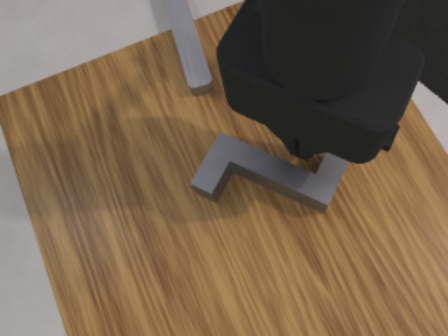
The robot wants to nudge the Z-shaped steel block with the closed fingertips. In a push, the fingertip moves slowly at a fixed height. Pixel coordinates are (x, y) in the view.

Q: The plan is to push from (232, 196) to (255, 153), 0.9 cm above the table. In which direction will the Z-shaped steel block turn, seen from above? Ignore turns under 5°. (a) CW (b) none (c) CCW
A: a
